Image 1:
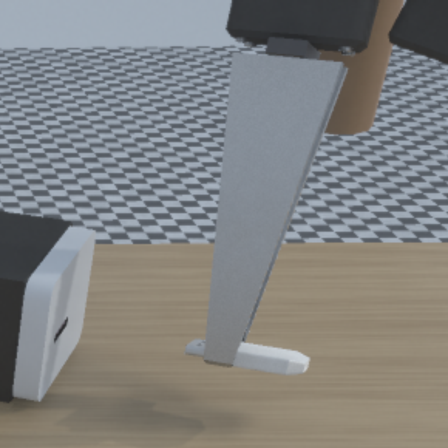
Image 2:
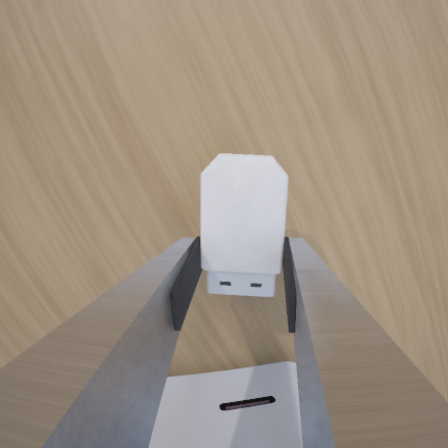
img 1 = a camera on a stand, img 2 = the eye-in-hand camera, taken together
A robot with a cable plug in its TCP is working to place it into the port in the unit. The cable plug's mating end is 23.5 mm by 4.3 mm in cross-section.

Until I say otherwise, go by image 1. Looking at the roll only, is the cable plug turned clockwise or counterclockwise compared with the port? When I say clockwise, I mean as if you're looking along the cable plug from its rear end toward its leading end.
clockwise

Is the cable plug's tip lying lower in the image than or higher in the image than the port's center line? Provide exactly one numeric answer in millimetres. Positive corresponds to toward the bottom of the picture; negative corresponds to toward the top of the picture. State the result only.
-2

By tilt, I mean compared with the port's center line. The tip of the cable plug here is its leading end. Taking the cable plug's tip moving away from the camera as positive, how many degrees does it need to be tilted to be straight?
-3°

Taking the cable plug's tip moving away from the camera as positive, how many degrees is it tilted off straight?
3°

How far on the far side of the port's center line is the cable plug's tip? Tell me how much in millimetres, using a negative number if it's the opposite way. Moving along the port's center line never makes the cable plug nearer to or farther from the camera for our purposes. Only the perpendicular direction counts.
1

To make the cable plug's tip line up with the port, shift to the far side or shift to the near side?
near side
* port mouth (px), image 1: (61, 329)
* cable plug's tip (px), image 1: (190, 346)
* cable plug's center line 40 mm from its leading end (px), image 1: (287, 362)
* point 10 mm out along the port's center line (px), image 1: (83, 333)
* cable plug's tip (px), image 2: (240, 292)
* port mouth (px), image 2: (247, 403)
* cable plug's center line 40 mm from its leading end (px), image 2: (244, 179)
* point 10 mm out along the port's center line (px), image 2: (247, 386)
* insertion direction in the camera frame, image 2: [0.00, 0.97, 0.26]
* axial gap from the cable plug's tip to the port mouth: 56 mm
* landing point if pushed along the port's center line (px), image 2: (244, 406)
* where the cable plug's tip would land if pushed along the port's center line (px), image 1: (62, 324)

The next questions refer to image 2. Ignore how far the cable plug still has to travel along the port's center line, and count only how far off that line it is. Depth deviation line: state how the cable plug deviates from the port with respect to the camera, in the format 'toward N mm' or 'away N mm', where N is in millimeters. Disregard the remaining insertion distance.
toward 2 mm

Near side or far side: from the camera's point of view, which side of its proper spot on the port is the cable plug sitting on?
Near side

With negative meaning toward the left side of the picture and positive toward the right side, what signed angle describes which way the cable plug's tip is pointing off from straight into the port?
-3°

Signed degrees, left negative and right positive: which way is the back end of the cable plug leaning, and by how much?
+3°
